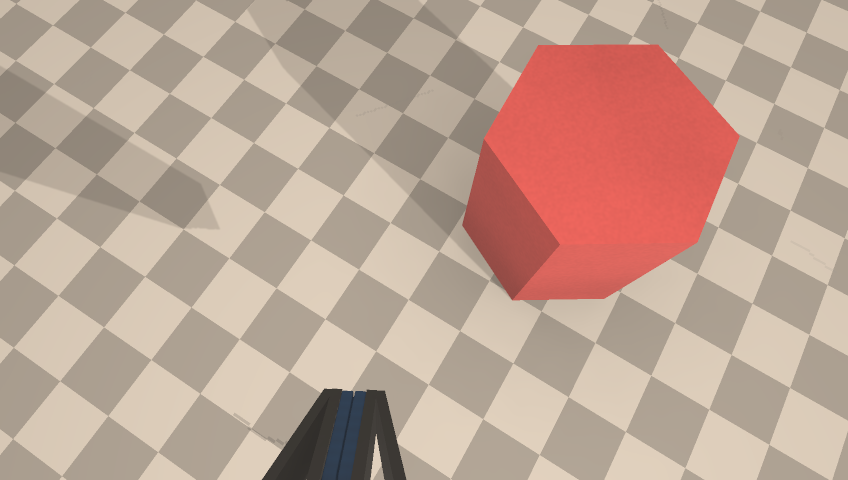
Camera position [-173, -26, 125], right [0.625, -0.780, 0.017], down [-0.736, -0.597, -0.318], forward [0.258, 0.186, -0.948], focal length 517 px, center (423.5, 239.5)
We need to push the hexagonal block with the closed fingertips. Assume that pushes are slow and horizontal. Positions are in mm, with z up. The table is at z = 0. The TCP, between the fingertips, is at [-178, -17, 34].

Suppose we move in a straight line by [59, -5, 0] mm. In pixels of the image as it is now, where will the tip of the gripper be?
[574, 177]

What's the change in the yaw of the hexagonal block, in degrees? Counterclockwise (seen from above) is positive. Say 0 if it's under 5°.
0
